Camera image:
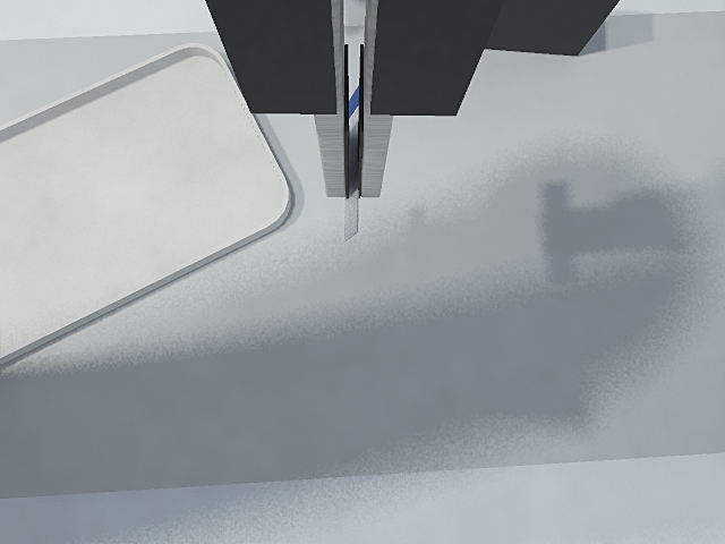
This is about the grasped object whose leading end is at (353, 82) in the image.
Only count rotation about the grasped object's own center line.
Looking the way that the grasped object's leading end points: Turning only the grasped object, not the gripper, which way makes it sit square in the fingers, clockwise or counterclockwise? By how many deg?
counterclockwise, 18 degrees
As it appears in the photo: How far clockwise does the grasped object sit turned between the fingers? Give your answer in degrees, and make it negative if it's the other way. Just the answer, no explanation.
18
